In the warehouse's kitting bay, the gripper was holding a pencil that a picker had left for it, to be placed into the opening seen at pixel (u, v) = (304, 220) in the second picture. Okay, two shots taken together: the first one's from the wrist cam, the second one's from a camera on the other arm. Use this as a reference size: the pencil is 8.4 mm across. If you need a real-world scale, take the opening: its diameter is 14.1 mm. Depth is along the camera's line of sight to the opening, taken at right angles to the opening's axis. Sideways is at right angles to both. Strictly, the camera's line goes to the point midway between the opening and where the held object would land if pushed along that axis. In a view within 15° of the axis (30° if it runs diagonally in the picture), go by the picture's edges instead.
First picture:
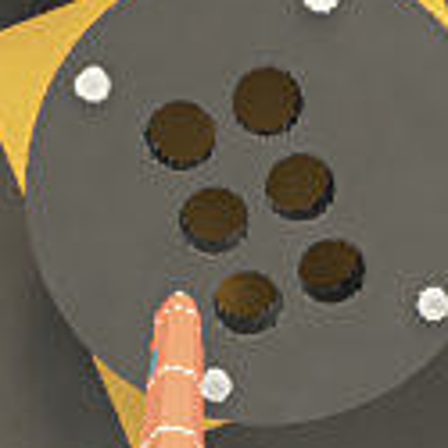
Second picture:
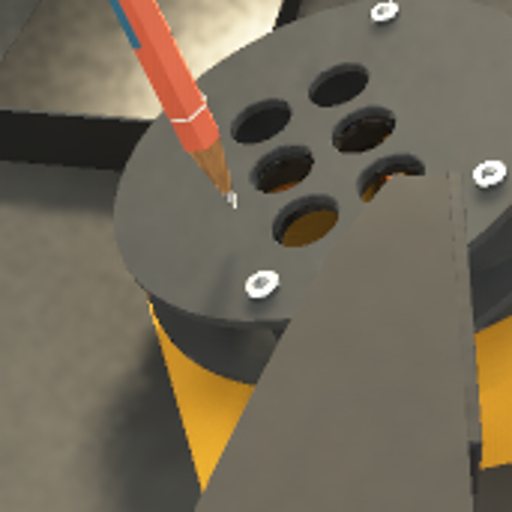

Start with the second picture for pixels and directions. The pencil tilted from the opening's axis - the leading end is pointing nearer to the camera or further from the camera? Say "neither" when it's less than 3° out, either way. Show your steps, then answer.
If it were straight, the pencil would be seen about 53° from end-on
It's seen about 51° from end-on
Its back end leans 53 - 51 = 2° nearer to the camera, so its leading end points further from the camera
Answer: neither
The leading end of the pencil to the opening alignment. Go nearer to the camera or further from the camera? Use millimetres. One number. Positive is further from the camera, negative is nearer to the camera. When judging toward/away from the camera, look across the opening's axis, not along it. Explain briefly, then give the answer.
The second picture: leading end at [234, 206], opening at [304, 220]
The first picture: leading end at [180, 293], opening at [247, 304]
Let g be the gap along the axis, d the offset away from the second picture's camera, and s the offset to the right in the second picture
s ≈ -11.2 mm
In the second picture it looks 8.7 mm out along the axis: 0.78 g + 0.63 d + 0.01 s = 8.7
In the first picture it looks -3.7 mm out along the axis: 0.22 g - 0.93 d - 0.3 s = -3.7
Solving: g = 4.3 mm, d = 8.6 mm
Answer: -8.6
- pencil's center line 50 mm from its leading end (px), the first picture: [176, 364]
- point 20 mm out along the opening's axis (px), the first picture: [249, 327]
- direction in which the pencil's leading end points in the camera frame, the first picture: [-0.02, -0.23, 0.97]
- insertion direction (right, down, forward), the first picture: [0.00, -0.20, 0.98]
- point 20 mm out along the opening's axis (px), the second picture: [269, 146]
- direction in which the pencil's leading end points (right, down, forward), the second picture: [0.30, 0.79, 0.53]
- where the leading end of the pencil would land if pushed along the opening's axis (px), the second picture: [242, 221]
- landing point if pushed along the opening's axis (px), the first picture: [180, 288]
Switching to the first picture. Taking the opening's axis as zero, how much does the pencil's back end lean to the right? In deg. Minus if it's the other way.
1
